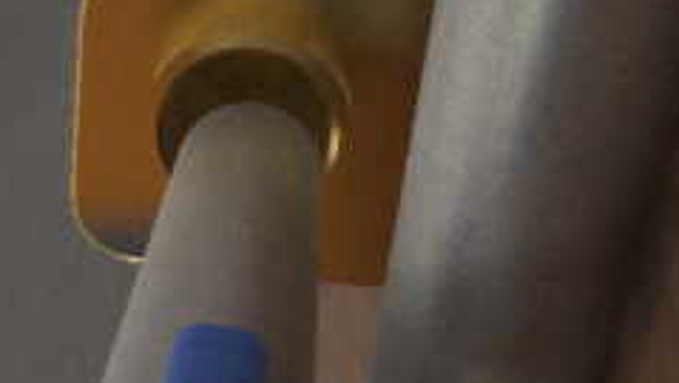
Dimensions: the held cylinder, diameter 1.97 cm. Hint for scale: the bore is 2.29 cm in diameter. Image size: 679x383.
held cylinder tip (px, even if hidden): (250, 169)
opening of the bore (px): (247, 135)
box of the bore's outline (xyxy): [163, 54, 331, 212]
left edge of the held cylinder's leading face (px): (186, 159)
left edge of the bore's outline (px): (163, 122)
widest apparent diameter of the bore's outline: 168 px
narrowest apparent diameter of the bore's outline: 156 px
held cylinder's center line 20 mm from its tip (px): (240, 226)
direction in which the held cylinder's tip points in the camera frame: [0.02, -0.40, 0.92]
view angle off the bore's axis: 21°
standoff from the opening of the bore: 1.7 mm
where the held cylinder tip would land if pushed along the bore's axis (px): (251, 165)
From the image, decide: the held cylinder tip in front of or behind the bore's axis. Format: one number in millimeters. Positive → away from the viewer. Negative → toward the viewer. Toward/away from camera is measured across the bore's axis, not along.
4.2
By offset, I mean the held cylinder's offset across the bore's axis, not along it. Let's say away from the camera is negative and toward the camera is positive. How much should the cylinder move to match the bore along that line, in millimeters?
+4.2 mm
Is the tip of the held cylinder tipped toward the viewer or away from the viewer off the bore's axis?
away
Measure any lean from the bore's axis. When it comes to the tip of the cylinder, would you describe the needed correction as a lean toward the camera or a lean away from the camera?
Toward
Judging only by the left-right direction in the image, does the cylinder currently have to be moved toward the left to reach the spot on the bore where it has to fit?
Yes
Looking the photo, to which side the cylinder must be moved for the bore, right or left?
Left
